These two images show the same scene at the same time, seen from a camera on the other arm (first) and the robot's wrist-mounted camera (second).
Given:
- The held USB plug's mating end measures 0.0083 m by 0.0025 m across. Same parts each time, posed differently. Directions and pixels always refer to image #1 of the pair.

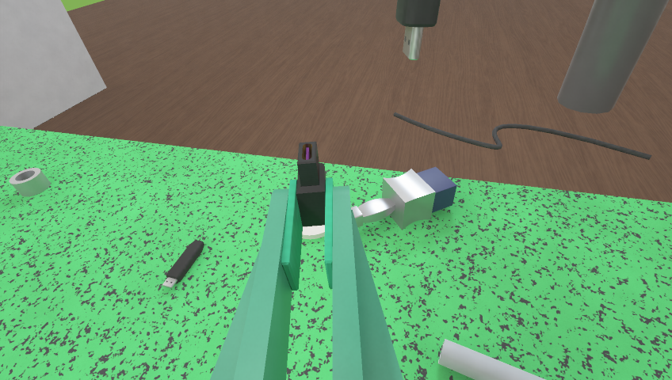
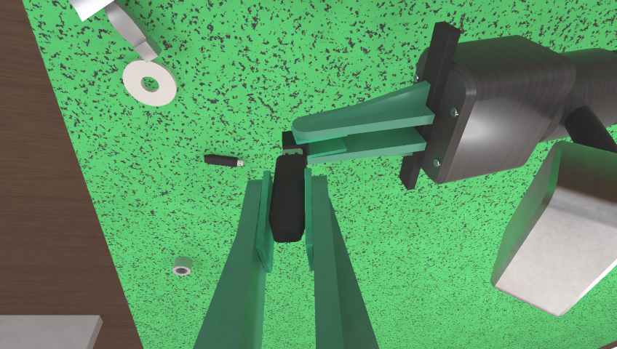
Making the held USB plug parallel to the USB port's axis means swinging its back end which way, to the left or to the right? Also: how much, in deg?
Left, 5°
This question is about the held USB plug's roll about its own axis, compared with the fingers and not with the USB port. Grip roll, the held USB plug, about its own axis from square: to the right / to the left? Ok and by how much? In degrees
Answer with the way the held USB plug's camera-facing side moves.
Right, 1°

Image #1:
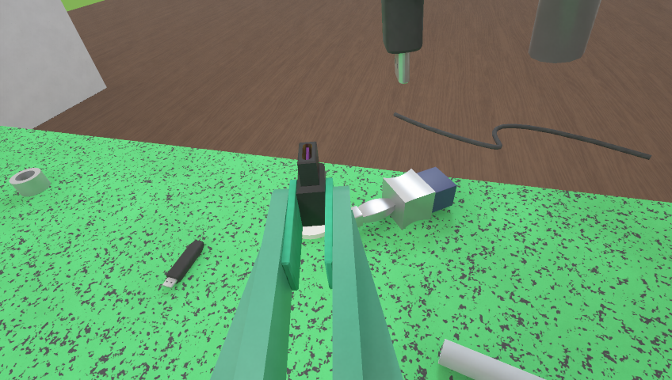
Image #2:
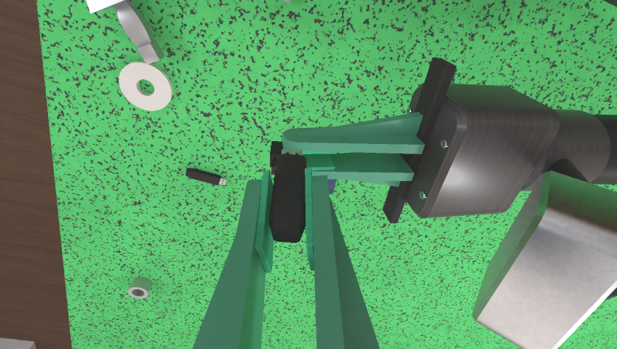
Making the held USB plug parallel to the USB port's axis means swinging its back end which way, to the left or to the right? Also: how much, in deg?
Right, 3°
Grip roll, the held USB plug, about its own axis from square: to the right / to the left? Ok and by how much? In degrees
Left, 11°
